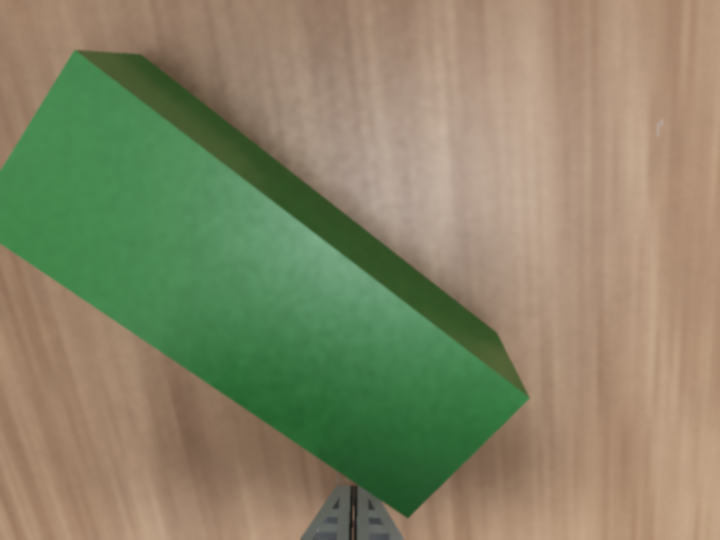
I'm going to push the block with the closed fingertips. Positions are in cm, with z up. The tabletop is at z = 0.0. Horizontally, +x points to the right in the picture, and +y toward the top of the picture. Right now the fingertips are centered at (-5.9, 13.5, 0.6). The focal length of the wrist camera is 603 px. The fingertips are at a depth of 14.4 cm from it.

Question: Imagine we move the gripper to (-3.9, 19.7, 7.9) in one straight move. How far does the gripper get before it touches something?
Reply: About 1.3 cm

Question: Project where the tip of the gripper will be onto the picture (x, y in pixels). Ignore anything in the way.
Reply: (563, 498)
